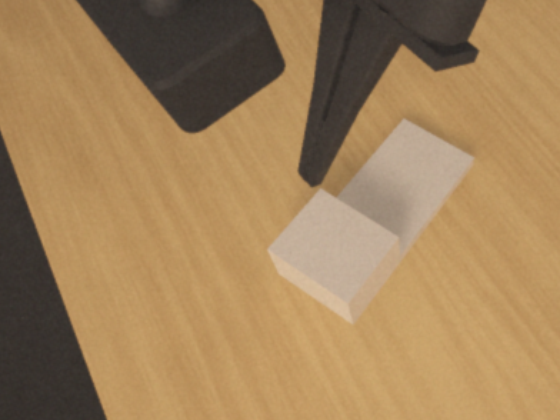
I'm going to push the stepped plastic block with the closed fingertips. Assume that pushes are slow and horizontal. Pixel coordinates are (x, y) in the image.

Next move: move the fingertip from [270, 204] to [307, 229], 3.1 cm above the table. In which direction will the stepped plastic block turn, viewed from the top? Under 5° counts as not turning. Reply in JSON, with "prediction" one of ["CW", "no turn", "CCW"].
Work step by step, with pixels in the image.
In the image, it goes mostly right.
The center of mass is at [358, 232]. Projected to the push's height, it's at [356, 219].
The push's line passes below the center of mass.
Pushing right, below the center of mass, turns it counterclockwise.
Answer: {"prediction": "CCW"}
